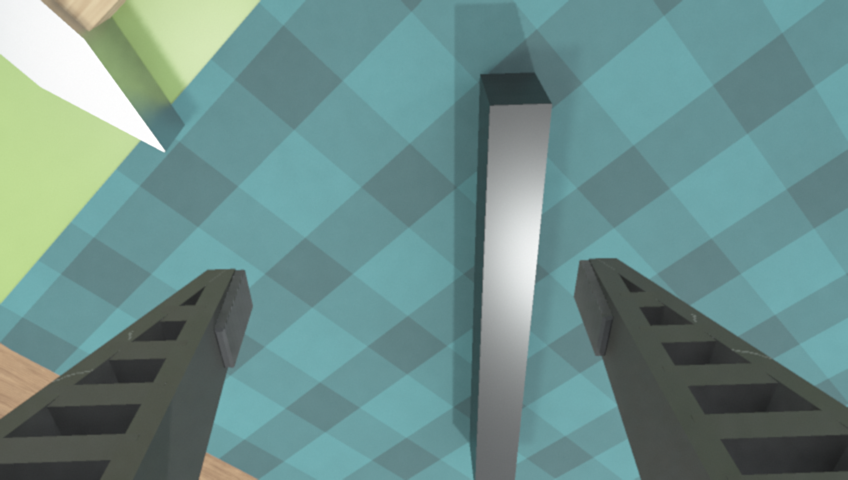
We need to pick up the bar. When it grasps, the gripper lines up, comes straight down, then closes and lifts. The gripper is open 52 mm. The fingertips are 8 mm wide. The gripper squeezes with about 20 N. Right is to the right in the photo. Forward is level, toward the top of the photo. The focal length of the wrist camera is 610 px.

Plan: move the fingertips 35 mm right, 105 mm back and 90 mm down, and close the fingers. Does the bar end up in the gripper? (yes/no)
no

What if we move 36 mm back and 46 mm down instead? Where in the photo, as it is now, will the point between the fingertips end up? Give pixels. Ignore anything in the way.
(411, 284)

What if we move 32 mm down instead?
(410, 185)
